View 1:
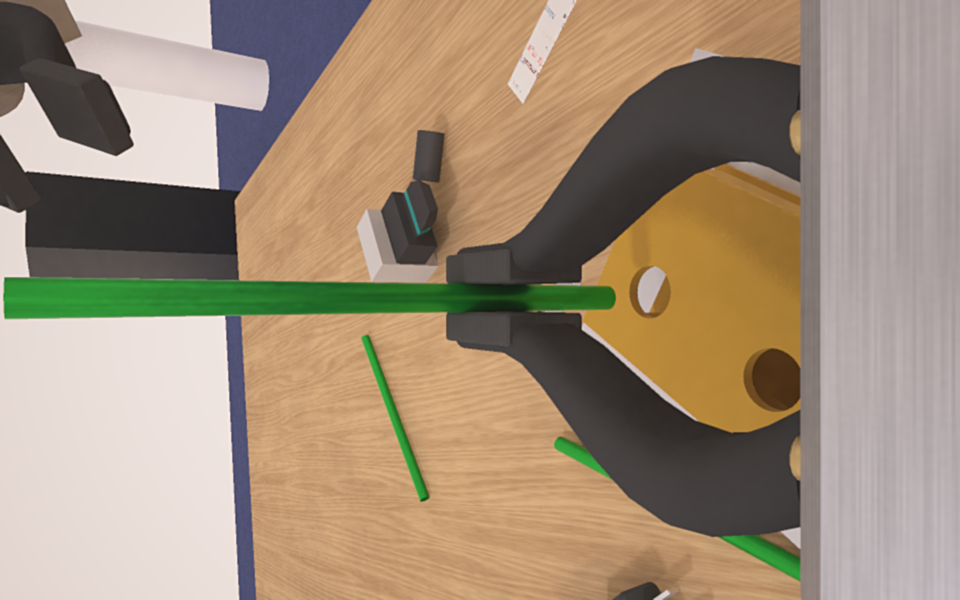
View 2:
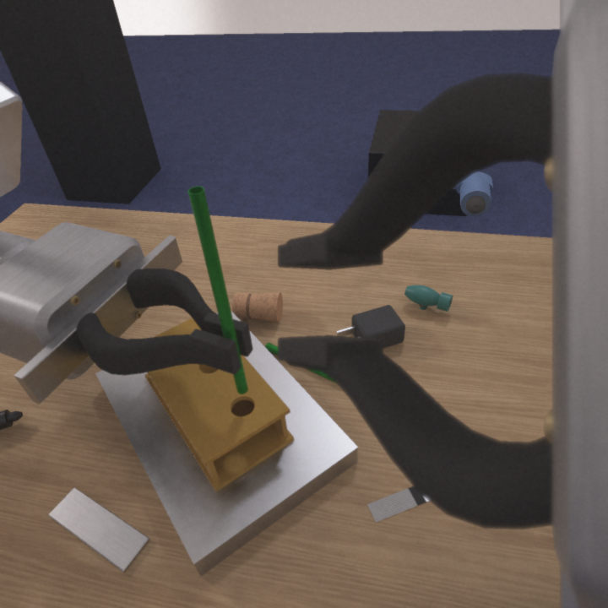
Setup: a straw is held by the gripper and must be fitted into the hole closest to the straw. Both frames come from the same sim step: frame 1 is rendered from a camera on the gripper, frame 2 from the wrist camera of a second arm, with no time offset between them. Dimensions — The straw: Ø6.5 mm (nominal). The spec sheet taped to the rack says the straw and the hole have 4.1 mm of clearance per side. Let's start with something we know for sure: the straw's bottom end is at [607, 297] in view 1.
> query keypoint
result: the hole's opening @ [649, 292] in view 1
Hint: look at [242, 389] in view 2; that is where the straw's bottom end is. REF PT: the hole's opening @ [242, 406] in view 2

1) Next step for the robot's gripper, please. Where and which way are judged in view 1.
It's lined up and straight, so push it straight in.
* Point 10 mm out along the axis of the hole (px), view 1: [624, 291]
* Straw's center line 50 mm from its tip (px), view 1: [446, 297]
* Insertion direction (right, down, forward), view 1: [0.83, 0.00, 0.56]
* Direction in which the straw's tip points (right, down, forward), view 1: [0.83, 0.00, 0.56]
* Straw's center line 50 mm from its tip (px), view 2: [228, 328]
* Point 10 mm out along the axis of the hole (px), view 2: [239, 396]
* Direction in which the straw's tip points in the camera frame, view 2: [0.06, 0.74, 0.67]
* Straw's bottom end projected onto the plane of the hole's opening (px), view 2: [246, 405]
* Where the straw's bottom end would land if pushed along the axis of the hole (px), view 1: [644, 297]
